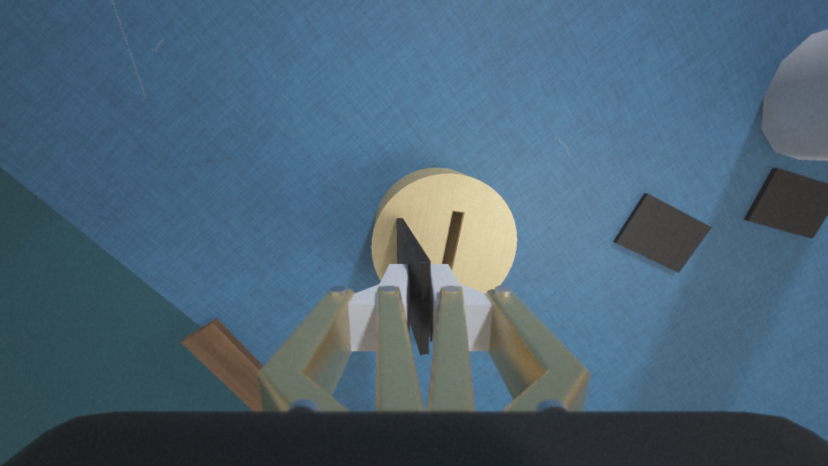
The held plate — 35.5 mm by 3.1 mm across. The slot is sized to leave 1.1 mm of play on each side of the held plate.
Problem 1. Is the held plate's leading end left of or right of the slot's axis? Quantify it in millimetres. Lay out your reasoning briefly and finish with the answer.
Tip at (399, 252), slot at (450, 248)
Gap along the axis ≈ 0.7 mm
Pushed straight in, it lands at (399, 251)
Its miss has a component of 49.1 px left
Scale that way ≈ 1.97 px/mm
Offset = 49.1 / 1.97 = 24.9 mm
So: 24.9 mm left
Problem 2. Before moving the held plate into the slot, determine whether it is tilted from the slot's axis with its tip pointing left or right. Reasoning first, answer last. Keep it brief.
Tip at (399, 252)
50 mm back along its center line: (421, 302)
If it were straight, that would be at (405, 300)
The difference has a component of 14.4 px right
At about 2.85 px/mm, that's 14.4 / 2.85 = 5.1 mm
Its back end leans asin(5.1 / 50) = 6° that way, so its tip points left
So: left
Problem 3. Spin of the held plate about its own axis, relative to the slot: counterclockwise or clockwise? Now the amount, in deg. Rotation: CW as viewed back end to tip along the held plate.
9 degrees counterclockwise
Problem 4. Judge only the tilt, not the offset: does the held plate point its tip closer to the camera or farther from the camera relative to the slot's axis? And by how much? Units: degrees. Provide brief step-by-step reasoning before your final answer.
Tip at (399, 252)
50 mm back along its center line: (421, 302)
If it were straight, that would be at (405, 300)
The difference has a component of 7.5 px farther from the camera
At about 2.56 px/mm, that's 7.5 / 2.56 = 2.9 mm
Its back end leans asin(2.9 / 50) = 3° that way, so its tip points closer to the camera
So: 3 degrees closer
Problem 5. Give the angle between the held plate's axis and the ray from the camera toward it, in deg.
23
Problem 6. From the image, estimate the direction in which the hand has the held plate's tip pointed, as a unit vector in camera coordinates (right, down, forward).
[-0.20, -0.31, 0.93]
